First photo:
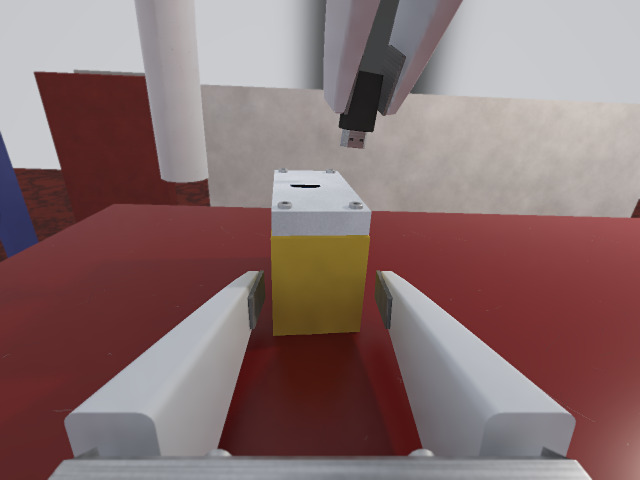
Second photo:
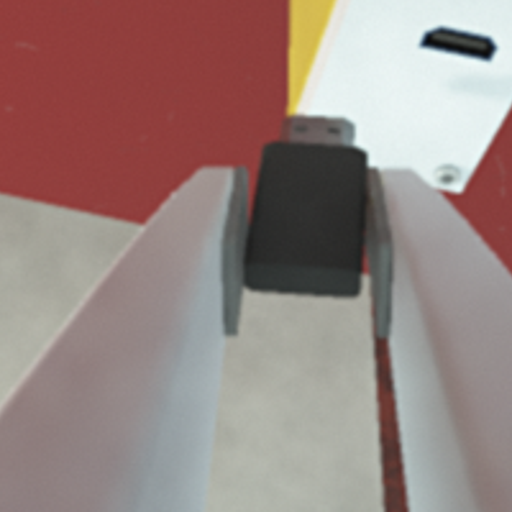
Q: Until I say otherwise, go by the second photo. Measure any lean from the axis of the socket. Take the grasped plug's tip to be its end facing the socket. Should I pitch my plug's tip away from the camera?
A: No.

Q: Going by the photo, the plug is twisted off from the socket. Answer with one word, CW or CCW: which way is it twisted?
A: CCW

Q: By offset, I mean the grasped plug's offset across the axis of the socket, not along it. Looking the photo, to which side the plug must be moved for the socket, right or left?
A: Right

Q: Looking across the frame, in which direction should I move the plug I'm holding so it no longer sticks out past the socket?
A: To the right.

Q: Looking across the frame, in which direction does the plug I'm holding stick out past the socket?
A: To the left.

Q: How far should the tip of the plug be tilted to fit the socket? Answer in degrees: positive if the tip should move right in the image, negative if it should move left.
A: -5°

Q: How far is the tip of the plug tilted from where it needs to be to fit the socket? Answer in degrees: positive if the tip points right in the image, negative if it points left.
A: +5°
